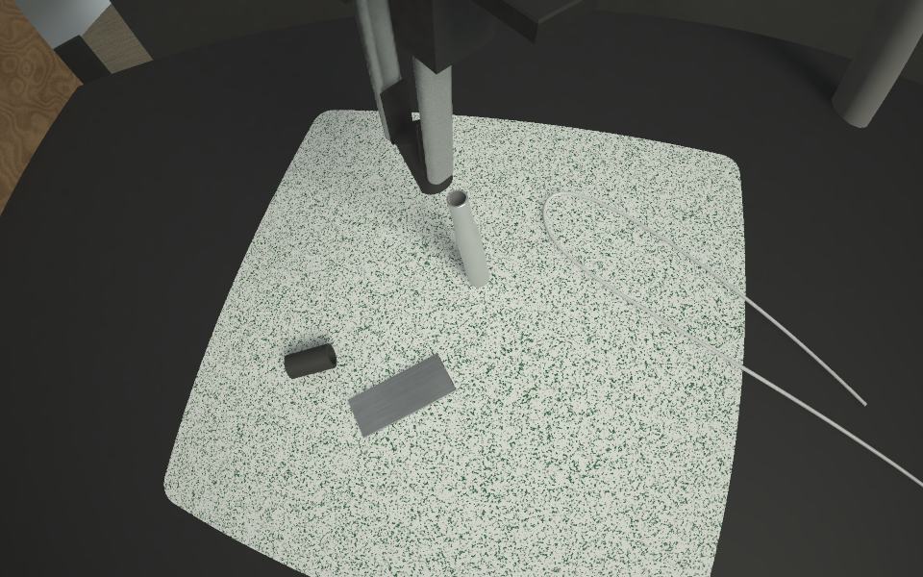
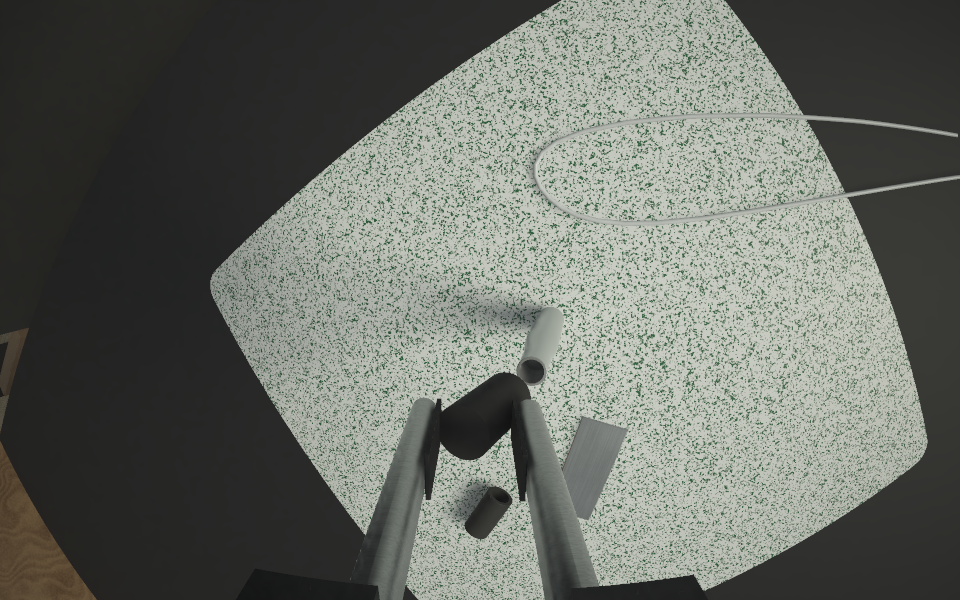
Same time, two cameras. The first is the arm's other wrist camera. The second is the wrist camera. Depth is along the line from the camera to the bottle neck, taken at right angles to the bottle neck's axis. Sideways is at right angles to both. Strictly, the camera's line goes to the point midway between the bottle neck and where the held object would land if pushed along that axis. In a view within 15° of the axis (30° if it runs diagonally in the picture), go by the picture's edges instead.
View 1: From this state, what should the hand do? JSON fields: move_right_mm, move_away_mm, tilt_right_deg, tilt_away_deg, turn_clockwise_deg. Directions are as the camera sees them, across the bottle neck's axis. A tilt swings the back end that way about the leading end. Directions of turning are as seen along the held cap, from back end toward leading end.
{"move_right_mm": 7.2, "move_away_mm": -3.3, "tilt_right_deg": 7, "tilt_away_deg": -12, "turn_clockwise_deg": 0}
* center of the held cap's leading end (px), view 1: (436, 182)
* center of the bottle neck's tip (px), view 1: (457, 198)
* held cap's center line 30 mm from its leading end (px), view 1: (411, 133)
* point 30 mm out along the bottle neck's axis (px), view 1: (446, 158)
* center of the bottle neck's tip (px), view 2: (531, 371)
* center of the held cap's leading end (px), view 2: (507, 395)
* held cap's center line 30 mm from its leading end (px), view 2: (464, 432)
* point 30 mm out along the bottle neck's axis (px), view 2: (519, 403)
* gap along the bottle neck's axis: 12.0 mm
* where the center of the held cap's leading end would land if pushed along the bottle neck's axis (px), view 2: (513, 383)
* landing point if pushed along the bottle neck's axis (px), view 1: (441, 197)

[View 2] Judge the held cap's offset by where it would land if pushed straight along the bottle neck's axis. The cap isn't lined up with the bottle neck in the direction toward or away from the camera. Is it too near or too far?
Too far

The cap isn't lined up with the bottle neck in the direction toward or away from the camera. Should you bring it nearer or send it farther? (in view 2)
Nearer
